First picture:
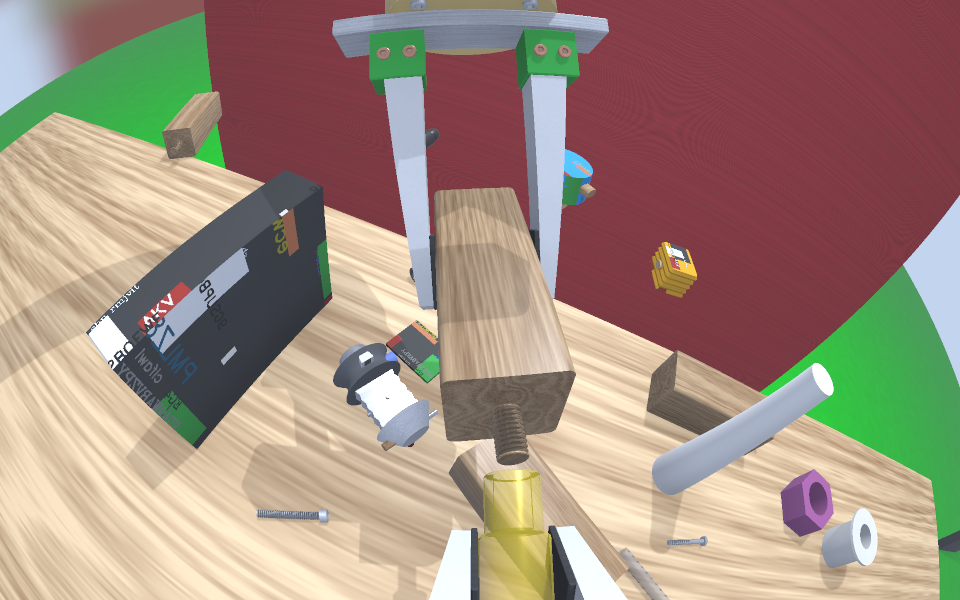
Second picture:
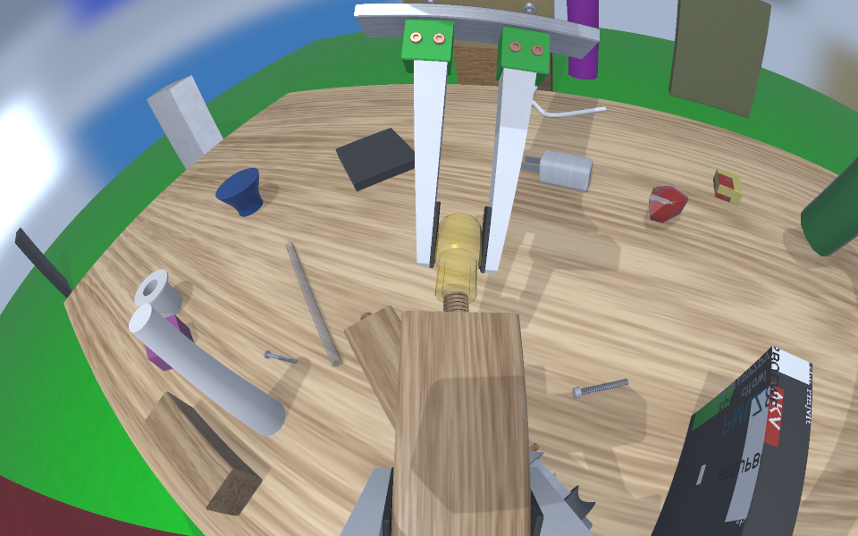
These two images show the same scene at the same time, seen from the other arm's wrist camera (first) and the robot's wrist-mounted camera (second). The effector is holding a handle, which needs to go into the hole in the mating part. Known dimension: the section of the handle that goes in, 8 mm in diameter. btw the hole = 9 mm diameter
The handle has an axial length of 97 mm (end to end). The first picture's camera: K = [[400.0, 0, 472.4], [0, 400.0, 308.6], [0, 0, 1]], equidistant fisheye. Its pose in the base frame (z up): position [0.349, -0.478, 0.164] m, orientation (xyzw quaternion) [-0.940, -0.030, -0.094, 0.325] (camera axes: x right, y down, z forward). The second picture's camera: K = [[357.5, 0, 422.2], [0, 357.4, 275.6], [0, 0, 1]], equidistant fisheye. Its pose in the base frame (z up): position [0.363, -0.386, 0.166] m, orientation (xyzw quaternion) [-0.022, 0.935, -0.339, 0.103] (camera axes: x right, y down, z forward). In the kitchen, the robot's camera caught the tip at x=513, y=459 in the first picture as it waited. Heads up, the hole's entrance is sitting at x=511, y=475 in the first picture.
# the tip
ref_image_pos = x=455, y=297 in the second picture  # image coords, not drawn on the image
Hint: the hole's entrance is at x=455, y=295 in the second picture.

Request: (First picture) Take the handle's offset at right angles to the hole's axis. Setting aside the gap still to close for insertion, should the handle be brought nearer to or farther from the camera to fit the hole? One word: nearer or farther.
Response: farther
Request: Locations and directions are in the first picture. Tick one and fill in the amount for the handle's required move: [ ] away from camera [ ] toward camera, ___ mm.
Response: Away from camera, 3.5 mm
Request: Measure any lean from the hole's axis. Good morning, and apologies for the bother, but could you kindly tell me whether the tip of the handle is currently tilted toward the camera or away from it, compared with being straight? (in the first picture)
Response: Toward
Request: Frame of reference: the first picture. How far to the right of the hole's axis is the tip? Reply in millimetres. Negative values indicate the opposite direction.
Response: 0.5
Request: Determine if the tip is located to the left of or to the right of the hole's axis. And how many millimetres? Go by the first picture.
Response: Right, 0.5 mm
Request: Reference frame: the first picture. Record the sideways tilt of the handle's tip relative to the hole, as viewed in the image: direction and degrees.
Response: Right, 5°
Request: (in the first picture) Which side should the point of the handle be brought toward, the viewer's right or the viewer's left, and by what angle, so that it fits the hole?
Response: The viewer's left, 5°
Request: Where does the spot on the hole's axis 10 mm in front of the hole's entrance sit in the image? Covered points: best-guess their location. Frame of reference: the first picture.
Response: x=510, y=437
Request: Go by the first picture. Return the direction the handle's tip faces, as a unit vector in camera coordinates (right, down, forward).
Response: [0.09, 0.71, -0.69]
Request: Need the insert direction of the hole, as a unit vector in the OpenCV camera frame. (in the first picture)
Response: [0.00, 0.79, -0.62]
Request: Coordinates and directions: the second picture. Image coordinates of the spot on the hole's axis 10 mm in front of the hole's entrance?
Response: x=453, y=322
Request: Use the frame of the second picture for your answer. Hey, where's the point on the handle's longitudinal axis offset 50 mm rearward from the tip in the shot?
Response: x=457, y=464
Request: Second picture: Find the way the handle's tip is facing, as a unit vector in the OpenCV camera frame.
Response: [0.03, -0.84, 0.55]
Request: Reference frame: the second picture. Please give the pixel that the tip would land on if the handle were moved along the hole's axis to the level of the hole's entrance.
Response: x=456, y=289
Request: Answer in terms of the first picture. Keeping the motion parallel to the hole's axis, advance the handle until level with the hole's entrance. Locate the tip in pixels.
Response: x=513, y=471
